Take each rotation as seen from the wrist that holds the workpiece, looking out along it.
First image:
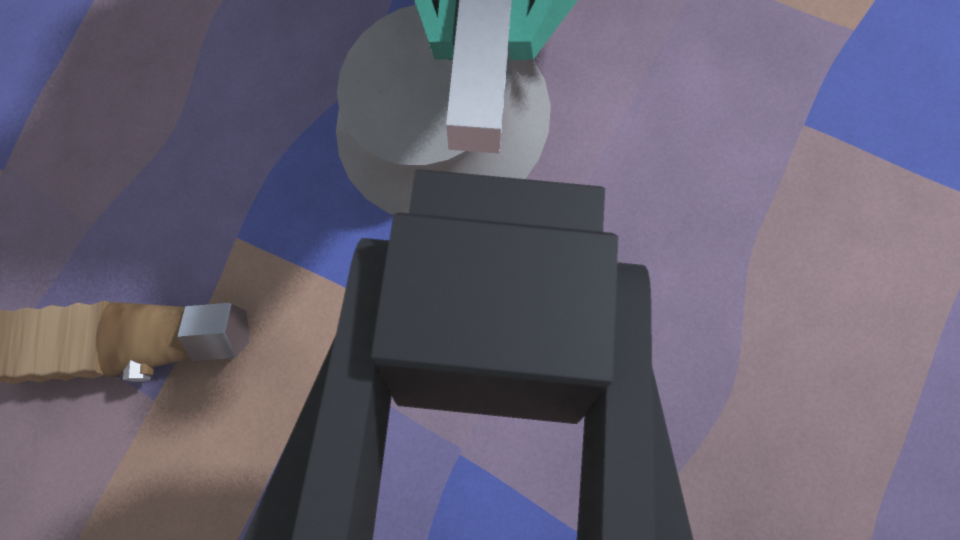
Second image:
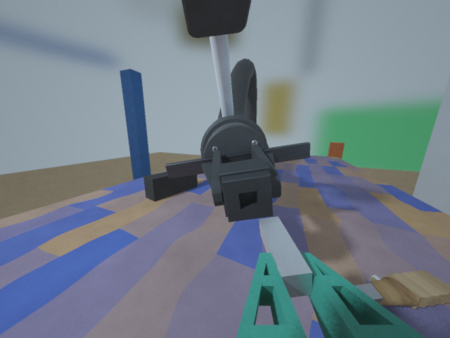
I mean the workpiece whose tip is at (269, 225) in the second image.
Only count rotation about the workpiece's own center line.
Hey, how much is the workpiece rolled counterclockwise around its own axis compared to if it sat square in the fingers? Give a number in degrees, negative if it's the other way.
+9

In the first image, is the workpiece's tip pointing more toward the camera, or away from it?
toward

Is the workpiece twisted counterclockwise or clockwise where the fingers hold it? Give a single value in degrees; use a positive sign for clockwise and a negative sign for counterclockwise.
-9
